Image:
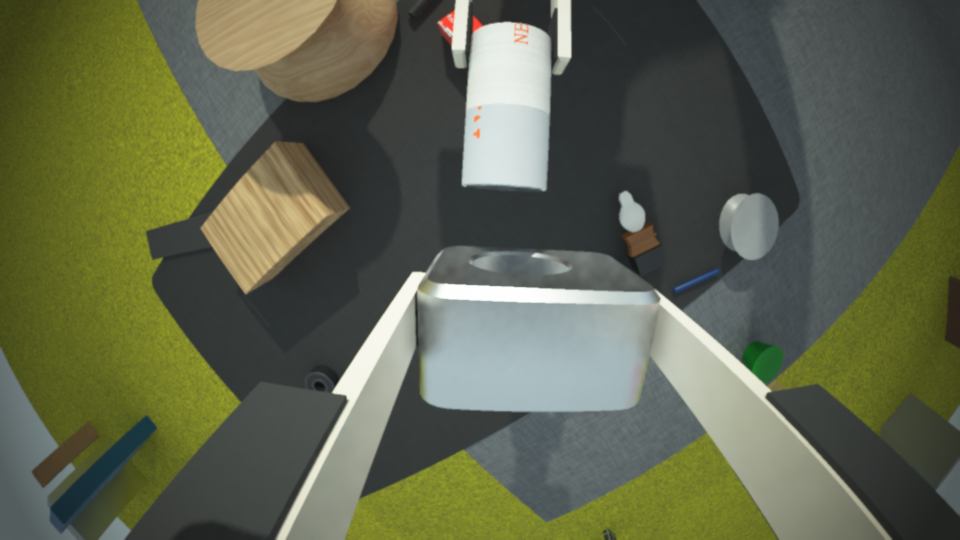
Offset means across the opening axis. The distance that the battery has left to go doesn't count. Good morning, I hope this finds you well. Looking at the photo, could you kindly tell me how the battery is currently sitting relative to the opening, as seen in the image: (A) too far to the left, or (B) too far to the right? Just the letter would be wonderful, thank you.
A
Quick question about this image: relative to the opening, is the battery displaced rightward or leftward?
It's displaced leftward.
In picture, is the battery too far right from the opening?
No
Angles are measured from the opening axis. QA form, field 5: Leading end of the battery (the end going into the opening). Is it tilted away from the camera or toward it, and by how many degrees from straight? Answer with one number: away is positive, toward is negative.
-5°
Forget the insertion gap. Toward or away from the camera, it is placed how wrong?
Too far away from the camera
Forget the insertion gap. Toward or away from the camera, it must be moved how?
Toward the camera
